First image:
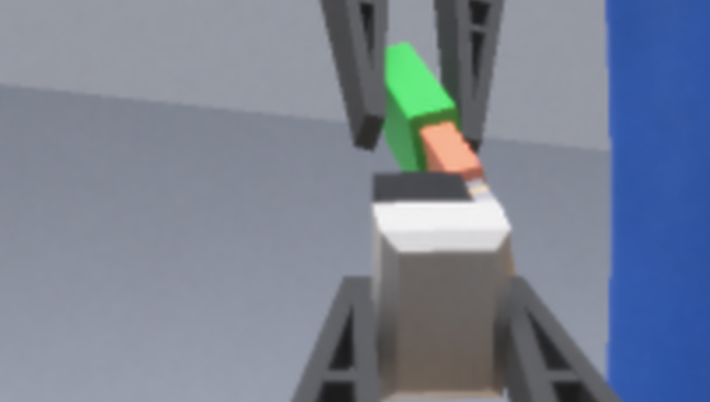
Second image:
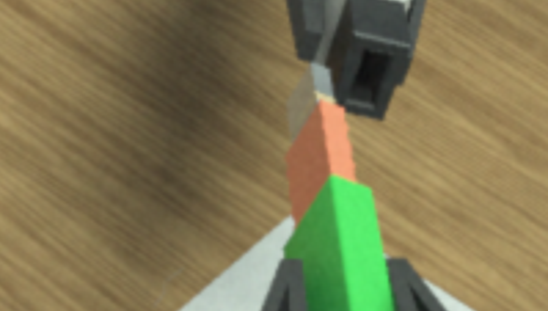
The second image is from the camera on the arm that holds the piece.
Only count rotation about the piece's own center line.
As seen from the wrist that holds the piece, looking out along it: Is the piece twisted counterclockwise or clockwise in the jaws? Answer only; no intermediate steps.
Clockwise
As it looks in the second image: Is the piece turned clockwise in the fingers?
Yes
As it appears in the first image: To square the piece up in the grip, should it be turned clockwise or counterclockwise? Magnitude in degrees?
Clockwise, 27°
